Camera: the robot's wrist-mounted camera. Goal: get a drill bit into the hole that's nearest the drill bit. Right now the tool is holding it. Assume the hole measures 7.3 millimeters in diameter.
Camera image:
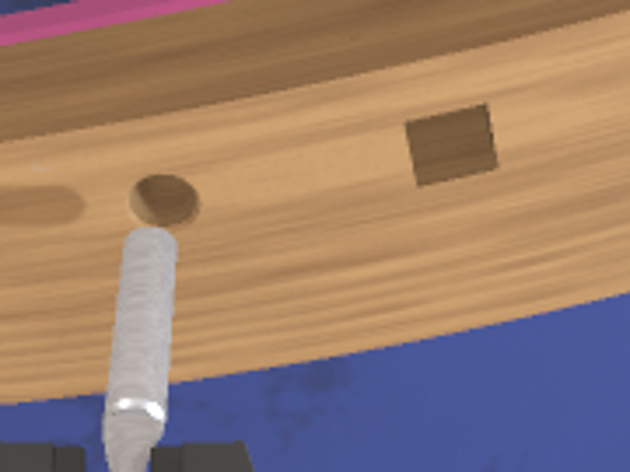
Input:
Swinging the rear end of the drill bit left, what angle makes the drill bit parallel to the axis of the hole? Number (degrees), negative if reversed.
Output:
0
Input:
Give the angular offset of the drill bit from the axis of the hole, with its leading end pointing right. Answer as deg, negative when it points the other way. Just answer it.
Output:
0
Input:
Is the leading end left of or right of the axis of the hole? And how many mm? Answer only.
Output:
0.9 mm left
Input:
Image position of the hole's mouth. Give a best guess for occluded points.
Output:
[162, 203]
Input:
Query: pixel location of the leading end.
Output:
[150, 243]
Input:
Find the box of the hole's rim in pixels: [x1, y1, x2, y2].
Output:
[128, 177, 195, 229]
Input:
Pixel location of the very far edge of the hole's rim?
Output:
[160, 229]
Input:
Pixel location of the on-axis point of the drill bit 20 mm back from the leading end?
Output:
[138, 376]
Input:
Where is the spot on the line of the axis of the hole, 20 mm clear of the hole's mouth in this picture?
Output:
[152, 327]
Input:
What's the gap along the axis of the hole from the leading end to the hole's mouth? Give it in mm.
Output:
6.9 mm
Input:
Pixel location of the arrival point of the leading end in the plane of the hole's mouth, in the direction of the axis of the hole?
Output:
[154, 203]
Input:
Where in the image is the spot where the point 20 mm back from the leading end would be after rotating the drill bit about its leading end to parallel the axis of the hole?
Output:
[138, 376]
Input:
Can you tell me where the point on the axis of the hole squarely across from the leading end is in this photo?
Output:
[159, 243]
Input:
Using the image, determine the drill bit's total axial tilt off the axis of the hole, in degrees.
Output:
0
